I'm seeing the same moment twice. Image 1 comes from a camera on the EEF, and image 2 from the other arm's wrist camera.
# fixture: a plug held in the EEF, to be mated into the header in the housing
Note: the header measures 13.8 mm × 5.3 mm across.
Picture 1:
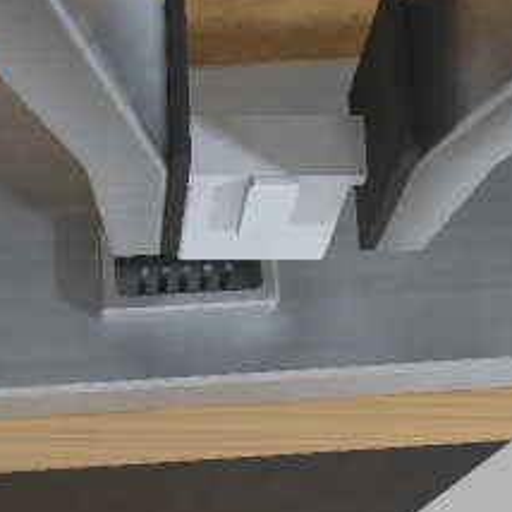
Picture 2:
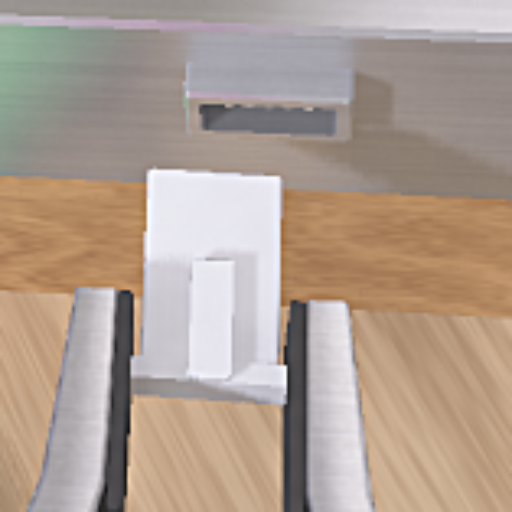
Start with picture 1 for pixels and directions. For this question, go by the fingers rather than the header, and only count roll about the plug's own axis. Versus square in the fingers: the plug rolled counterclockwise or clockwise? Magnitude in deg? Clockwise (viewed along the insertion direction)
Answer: Clockwise, 1.0°
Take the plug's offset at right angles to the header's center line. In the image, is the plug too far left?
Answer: No
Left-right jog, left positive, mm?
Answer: 5 mm
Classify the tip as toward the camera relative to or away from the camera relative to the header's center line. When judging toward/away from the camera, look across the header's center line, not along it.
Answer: Away
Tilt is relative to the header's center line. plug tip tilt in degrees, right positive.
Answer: 2.4
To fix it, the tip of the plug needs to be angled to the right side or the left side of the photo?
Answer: It needs to be angled to the left side.
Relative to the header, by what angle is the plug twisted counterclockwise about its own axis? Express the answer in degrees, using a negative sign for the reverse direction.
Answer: -3.8
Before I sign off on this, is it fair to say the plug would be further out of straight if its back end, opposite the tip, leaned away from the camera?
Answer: Yes
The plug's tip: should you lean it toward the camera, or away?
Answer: away
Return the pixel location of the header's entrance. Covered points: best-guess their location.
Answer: (187, 265)
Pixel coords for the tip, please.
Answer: (249, 237)
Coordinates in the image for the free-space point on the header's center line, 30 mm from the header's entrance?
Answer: (215, 166)
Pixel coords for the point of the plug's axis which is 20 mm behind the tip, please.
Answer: (270, 152)
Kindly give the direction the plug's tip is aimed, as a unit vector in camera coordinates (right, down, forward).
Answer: [-0.01, 0.32, 0.95]
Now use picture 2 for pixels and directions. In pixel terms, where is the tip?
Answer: (214, 180)
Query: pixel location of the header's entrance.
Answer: (268, 120)
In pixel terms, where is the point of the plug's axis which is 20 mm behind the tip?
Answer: (208, 376)
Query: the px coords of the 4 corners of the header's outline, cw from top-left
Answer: (199, 103), (338, 109), (337, 136), (200, 130)
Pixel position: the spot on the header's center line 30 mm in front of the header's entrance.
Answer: (258, 402)
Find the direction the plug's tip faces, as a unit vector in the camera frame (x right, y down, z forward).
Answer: [0.09, -0.82, 0.57]
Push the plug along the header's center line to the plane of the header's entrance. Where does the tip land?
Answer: (217, 120)
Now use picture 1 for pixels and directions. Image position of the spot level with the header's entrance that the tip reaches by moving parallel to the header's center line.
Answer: (241, 257)
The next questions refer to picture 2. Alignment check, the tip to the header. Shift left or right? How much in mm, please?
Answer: Right, 5 mm
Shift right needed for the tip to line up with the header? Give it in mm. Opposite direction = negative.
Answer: 5
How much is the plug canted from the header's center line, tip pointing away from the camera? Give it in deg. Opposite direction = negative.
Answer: -4.0
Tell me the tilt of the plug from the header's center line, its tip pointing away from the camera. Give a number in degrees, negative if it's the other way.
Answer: -4.0
